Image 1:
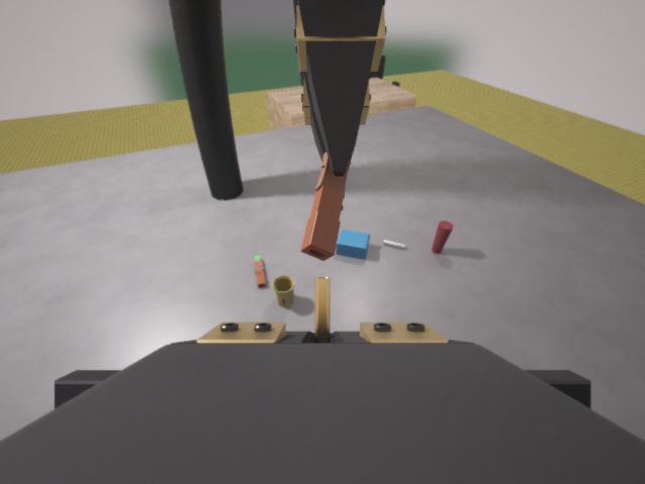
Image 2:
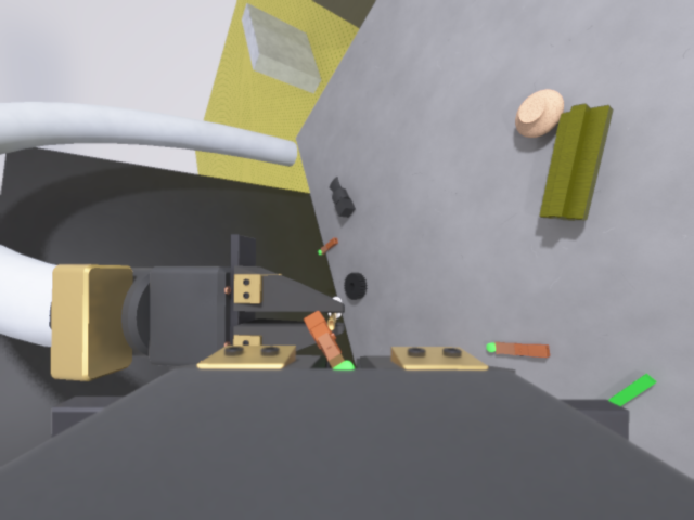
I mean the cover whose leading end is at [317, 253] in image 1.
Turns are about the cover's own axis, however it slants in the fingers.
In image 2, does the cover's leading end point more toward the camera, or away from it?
Away
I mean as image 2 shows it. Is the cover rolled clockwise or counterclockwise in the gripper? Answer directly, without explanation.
Counterclockwise
